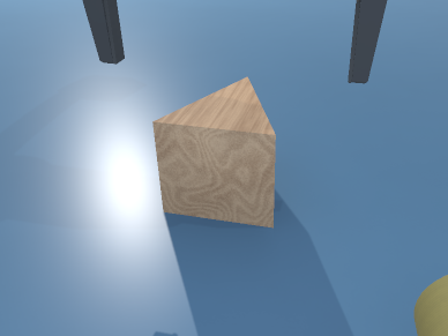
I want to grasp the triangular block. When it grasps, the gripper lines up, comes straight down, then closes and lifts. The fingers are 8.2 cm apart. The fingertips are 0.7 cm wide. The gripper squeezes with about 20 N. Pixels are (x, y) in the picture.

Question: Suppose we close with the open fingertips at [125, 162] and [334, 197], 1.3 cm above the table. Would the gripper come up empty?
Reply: No
